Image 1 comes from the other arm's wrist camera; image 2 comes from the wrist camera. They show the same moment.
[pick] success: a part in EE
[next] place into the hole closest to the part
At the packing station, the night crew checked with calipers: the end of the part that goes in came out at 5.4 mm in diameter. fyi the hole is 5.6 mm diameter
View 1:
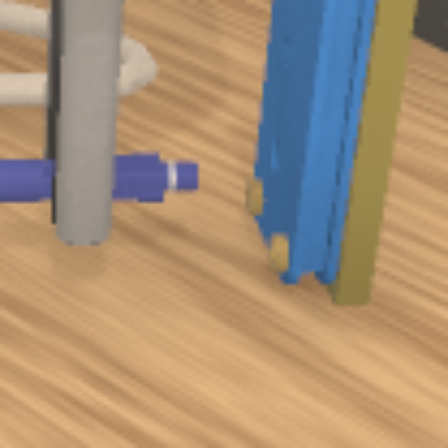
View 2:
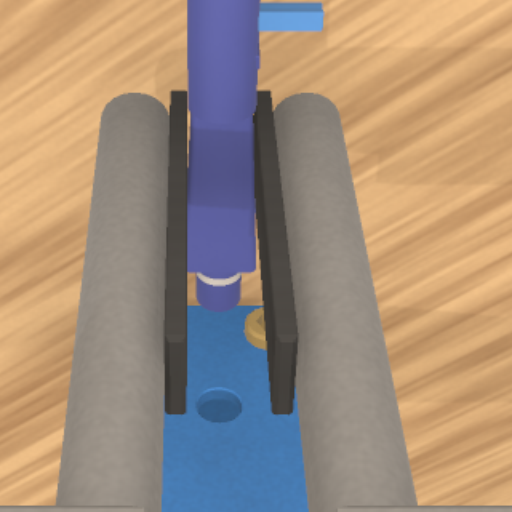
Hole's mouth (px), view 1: (275, 153)
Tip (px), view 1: (196, 175)
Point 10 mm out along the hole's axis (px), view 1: (220, 154)
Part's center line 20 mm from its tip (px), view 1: (84, 178)
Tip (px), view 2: (218, 297)
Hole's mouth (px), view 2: (219, 404)
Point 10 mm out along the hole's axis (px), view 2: (220, 346)
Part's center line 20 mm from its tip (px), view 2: (220, 161)
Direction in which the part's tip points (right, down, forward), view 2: [0.00, 0.82, 0.57]
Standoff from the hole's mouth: 14.2 mm
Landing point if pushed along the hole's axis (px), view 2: (216, 381)
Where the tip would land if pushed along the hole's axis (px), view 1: (273, 173)
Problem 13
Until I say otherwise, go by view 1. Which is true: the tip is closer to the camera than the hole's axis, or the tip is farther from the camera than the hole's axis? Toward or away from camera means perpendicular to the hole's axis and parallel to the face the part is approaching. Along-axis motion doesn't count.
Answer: Farther
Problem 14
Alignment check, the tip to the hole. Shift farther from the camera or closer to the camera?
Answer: Closer
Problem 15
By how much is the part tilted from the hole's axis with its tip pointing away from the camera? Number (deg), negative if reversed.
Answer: 0
